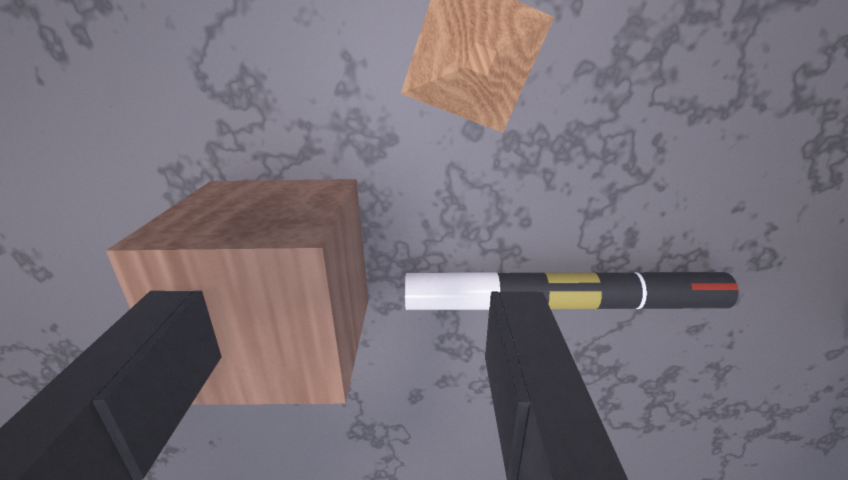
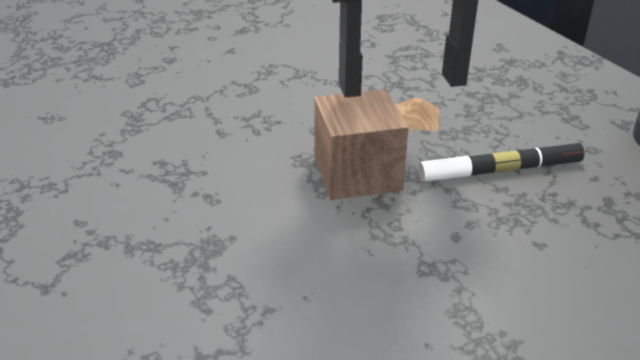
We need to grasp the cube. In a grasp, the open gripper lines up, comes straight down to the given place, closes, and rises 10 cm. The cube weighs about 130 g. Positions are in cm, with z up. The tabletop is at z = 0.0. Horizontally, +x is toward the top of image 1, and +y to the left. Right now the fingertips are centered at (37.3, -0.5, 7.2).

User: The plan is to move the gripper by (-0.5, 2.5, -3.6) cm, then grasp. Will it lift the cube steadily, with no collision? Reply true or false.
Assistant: false

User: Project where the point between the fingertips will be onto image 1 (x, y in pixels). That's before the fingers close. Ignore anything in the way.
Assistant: (297, 271)
